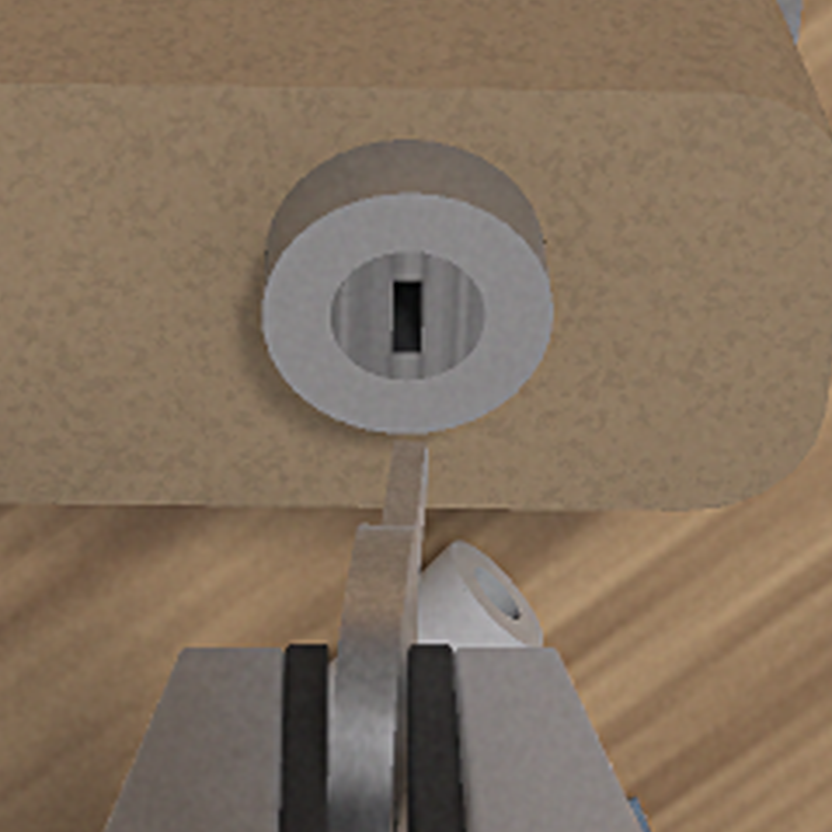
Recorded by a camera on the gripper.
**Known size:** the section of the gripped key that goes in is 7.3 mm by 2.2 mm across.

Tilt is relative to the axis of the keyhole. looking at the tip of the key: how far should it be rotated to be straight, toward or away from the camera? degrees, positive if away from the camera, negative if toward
-11°

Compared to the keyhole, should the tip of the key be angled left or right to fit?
Left.

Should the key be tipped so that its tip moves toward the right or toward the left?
Its tip should move toward the left.

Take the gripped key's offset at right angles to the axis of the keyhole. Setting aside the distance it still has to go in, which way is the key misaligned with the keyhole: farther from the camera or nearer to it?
Nearer

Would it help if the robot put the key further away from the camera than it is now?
Yes
